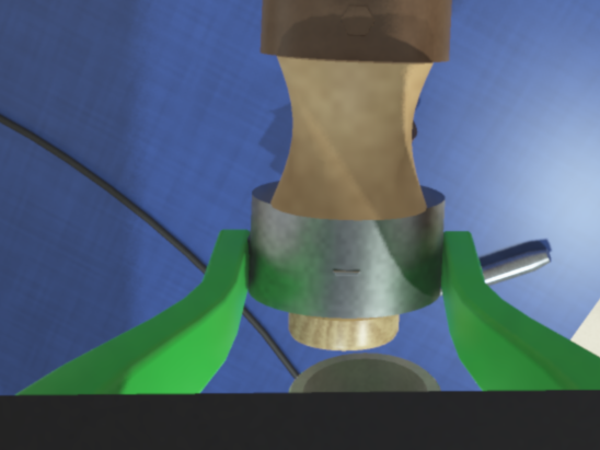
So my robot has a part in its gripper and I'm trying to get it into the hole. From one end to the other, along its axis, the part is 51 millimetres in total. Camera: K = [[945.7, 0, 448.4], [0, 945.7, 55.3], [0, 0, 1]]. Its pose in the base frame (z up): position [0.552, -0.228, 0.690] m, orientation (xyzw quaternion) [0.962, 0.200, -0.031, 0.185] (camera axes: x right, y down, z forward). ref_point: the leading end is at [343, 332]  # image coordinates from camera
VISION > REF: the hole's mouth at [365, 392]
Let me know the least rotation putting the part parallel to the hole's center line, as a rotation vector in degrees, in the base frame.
[10, 3, -1]
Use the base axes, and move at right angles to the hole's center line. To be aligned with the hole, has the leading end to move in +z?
Yes
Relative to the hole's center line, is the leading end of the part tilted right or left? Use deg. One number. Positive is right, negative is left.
-1
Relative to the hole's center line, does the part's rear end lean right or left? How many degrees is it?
1° right
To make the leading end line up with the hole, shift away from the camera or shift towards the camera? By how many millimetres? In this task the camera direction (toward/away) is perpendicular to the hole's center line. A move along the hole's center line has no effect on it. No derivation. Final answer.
2.7 mm towards
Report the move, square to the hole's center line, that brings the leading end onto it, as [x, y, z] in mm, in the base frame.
[3.6, 1.6, 1.9]
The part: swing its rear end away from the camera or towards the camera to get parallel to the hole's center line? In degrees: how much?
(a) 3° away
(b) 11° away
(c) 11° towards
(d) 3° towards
c
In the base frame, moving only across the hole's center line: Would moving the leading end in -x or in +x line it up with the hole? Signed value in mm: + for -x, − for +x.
-3.6
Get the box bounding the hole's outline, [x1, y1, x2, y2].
[302, 358, 427, 429]
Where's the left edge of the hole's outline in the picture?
[302, 392]
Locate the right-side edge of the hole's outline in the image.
[427, 391]
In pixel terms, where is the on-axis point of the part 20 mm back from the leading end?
[349, 196]
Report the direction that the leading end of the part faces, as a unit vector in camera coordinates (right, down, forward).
[-0.05, 1.00, 0.04]
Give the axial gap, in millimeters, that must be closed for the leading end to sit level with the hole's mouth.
8.1 mm
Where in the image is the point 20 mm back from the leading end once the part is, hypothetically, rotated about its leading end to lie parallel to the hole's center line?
[346, 204]
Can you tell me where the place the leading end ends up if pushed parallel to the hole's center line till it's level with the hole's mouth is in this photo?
[342, 381]
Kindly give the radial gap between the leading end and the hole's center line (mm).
4.4
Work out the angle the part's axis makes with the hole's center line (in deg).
11
